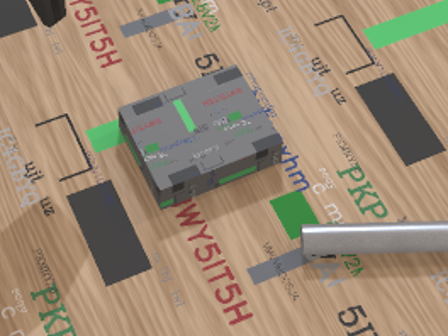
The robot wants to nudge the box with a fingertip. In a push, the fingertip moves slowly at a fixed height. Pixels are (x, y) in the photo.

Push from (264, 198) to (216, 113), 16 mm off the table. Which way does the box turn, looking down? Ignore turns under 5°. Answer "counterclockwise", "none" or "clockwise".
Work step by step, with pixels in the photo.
In the photo, it goes mostly up.
The center of mass is at (199, 135). Projected to the push's height, it's at (199, 130).
The push's line passes right of the center of mass.
Pushing up, right of the center of mass, turns it counterclockwise.
Answer: counterclockwise
